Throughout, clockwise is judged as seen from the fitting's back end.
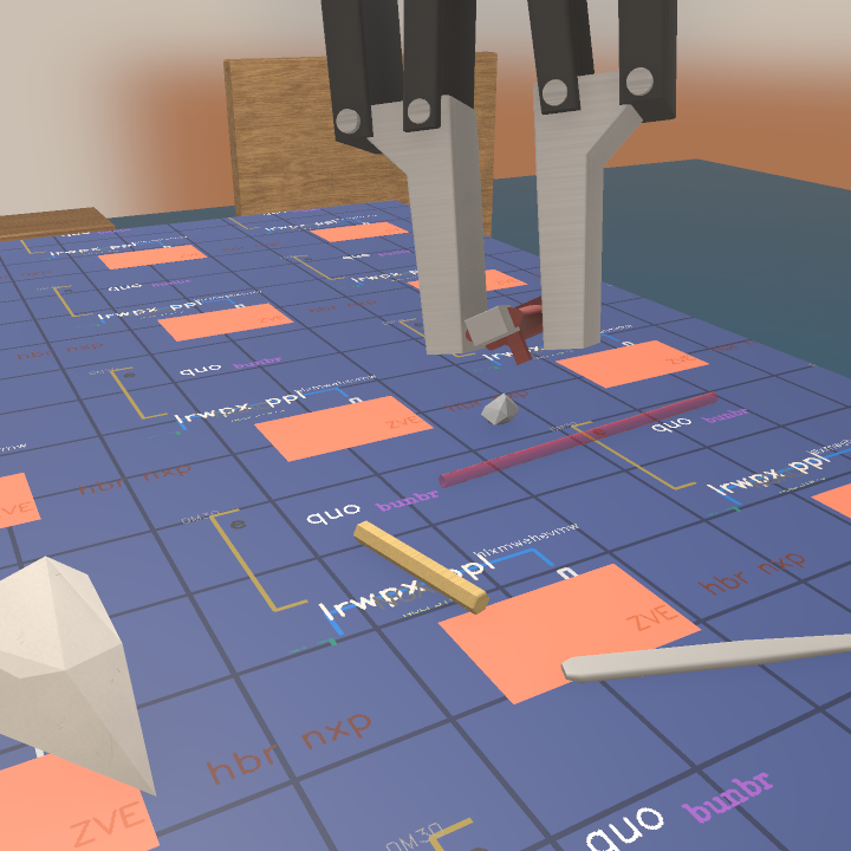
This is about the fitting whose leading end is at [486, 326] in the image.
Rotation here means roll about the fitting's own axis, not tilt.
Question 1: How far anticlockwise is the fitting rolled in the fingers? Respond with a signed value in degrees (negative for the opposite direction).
-20
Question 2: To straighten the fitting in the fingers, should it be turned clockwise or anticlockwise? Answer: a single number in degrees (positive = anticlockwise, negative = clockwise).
20
